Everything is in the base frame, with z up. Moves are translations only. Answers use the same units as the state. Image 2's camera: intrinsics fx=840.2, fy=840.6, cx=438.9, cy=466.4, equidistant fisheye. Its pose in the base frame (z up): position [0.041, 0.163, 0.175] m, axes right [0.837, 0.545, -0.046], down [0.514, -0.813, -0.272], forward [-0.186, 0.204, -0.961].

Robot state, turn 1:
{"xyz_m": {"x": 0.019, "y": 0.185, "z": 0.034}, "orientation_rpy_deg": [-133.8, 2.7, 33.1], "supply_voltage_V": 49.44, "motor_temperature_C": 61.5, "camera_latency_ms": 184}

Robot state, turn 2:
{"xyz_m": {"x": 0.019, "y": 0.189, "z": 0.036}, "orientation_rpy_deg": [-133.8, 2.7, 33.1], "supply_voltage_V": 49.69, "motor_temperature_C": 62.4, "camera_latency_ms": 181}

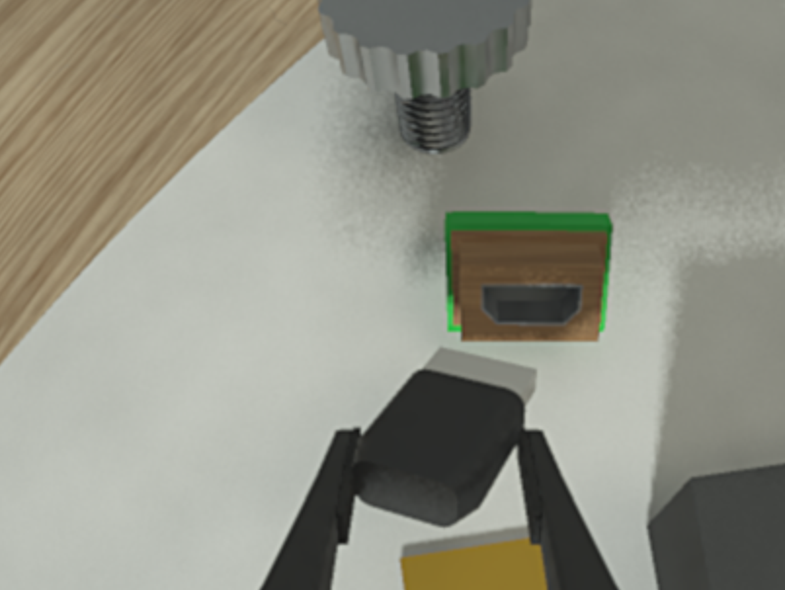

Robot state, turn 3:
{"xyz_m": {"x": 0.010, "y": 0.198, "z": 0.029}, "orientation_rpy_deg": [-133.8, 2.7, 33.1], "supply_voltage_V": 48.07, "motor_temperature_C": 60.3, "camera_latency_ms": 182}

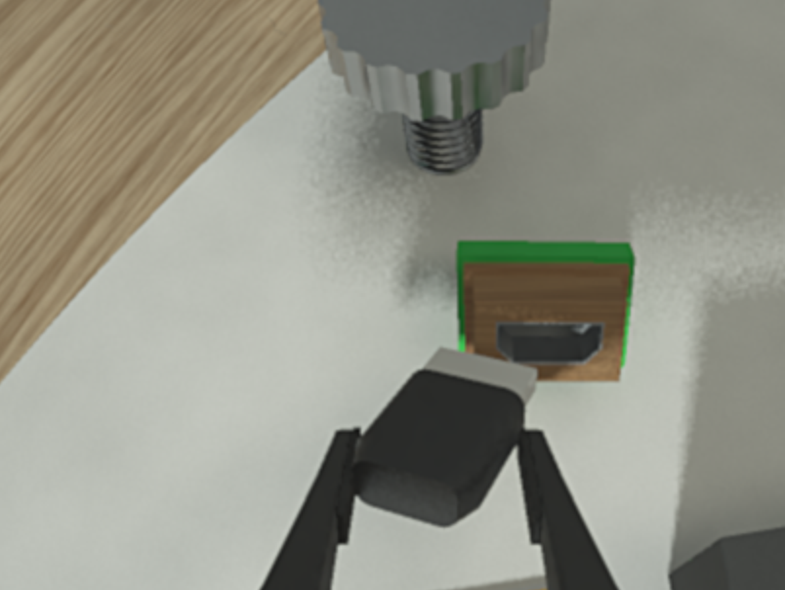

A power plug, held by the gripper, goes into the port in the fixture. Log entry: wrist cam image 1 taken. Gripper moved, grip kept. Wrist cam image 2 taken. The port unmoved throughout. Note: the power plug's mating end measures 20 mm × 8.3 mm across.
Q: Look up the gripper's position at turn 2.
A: {"x": 0.019, "y": 0.189, "z": 0.036}

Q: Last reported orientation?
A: [-133.8, 2.7, 33.1]
